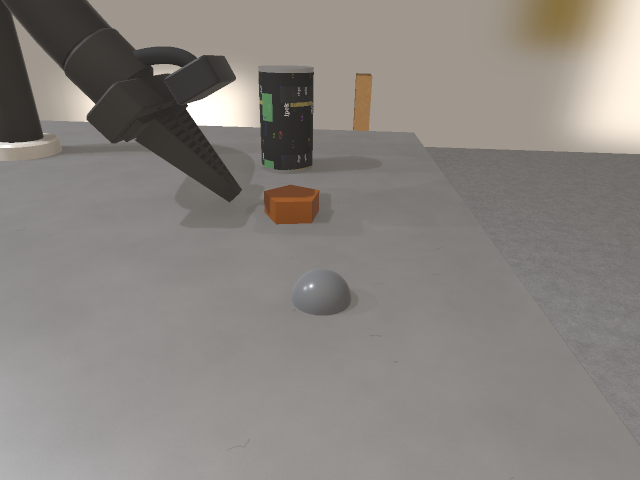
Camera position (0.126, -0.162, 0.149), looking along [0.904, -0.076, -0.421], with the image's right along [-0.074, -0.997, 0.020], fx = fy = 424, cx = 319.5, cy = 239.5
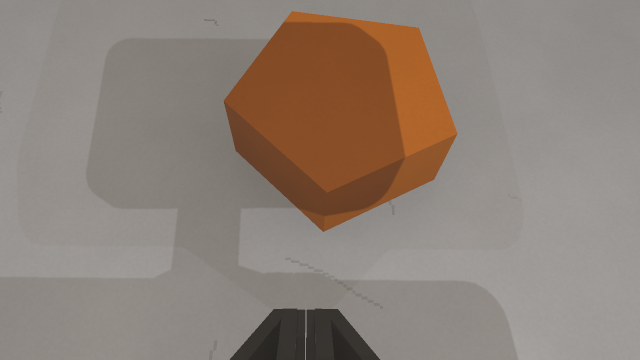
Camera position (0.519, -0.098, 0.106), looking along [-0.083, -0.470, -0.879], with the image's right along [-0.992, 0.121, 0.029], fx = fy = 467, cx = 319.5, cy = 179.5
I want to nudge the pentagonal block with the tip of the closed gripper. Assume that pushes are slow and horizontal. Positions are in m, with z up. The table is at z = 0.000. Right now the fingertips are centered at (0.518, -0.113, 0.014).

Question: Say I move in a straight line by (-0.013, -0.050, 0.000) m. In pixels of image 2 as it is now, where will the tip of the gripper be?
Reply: (339, 120)

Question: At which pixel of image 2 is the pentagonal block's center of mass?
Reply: (340, 114)

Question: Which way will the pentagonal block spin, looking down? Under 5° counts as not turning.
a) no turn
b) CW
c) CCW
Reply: a
